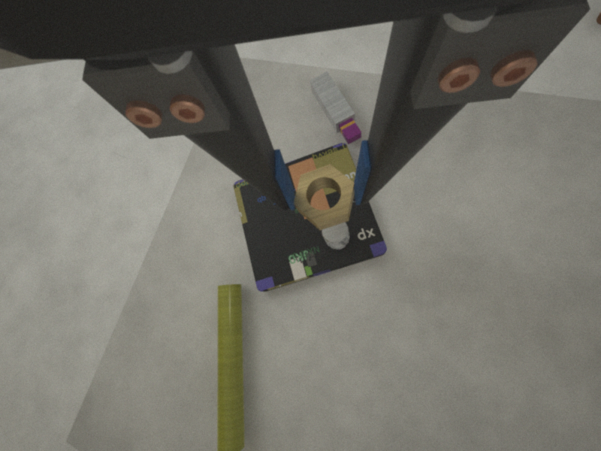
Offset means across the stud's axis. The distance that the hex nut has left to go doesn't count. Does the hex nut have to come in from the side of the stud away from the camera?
Yes
